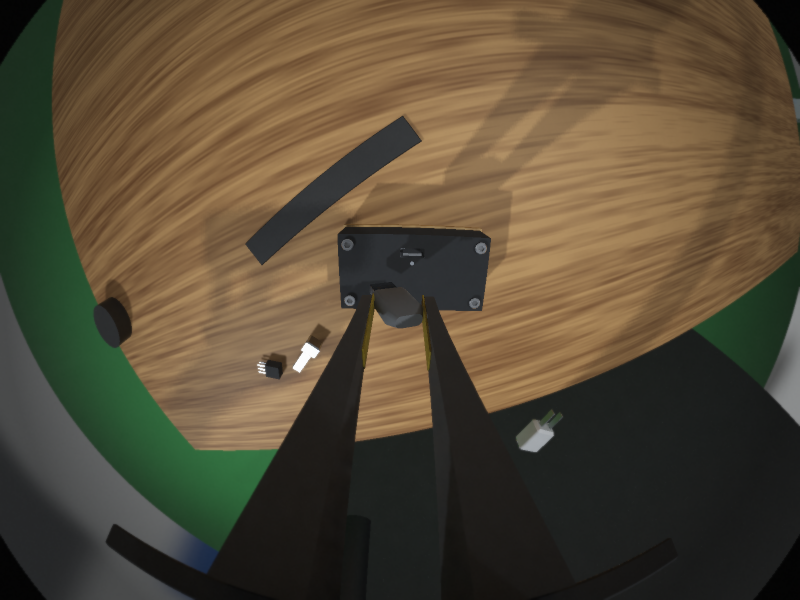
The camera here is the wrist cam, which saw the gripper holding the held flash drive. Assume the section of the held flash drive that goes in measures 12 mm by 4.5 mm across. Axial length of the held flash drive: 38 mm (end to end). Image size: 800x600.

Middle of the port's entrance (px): [412, 253]
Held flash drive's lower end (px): [380, 287]
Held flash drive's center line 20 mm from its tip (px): [394, 303]
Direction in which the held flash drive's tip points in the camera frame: [-0.36, -0.40, 0.84]
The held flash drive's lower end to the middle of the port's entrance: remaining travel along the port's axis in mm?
Unclear when looking along the axis: about 4 to 20 mm. A side view would help.
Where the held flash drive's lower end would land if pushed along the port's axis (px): [381, 281]
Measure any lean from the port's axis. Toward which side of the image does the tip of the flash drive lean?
Left
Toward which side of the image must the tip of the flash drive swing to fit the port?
Right
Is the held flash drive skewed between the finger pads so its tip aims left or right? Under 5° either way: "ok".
Left
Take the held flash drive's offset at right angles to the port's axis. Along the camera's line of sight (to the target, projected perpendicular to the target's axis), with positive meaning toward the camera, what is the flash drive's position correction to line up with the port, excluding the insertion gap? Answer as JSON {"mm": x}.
{"mm": 16.3}
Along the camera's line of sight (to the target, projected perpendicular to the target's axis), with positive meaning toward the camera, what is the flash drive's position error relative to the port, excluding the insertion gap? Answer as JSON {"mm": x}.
{"mm": -16.3}
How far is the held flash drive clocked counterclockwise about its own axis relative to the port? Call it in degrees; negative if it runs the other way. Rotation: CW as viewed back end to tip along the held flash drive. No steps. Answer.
0
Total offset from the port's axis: 22.4 mm
